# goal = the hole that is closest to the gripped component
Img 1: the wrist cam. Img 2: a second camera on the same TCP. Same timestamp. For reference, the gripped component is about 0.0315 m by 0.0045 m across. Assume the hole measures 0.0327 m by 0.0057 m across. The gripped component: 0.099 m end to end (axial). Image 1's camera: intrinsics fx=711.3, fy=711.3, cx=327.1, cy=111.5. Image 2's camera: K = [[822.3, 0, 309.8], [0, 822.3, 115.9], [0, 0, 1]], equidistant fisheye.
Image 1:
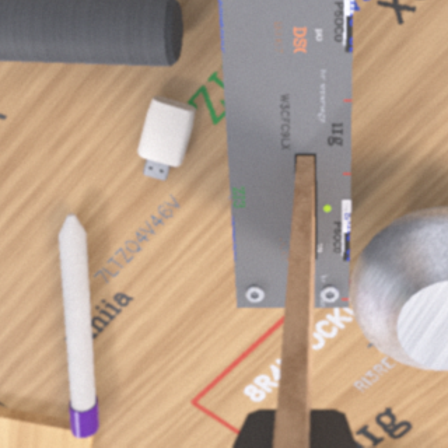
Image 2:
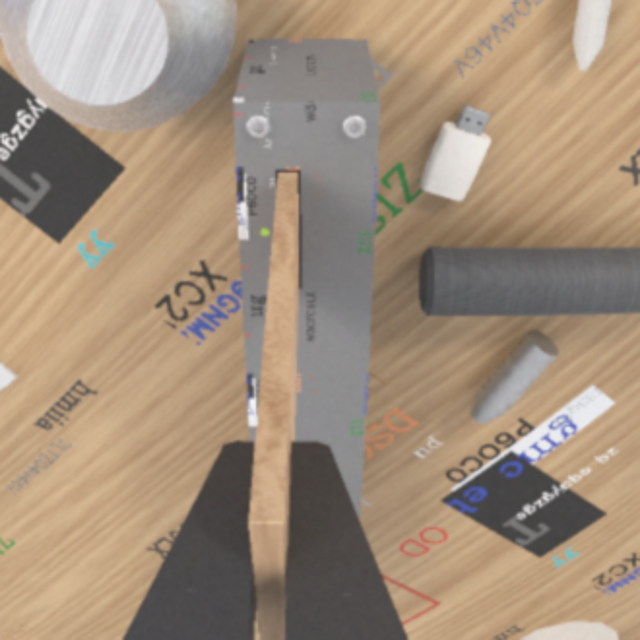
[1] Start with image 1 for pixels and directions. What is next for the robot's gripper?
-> It's lined up and straight, so slide it straight in.
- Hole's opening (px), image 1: x=306, y=207
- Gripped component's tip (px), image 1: x=306, y=208
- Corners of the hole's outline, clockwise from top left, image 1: x=294, y=152, x=316, y=152, x=317, y=259, x=296, y=259
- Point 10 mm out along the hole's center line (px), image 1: x=305, y=227
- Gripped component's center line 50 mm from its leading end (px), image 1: x=300, y=331
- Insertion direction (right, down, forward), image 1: [0.00, -0.38, 0.93]
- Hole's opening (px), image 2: x=289, y=231
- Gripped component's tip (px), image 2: x=289, y=231
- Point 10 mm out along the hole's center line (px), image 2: x=287, y=254
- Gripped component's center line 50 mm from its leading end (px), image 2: x=281, y=369
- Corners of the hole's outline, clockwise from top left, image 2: x=275, y=169, x=300, y=169, x=301, y=289, x=278, y=288
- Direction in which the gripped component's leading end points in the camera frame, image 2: [0.00, -0.38, 0.92]
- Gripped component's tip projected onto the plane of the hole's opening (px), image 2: x=289, y=231
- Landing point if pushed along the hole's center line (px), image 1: x=306, y=208
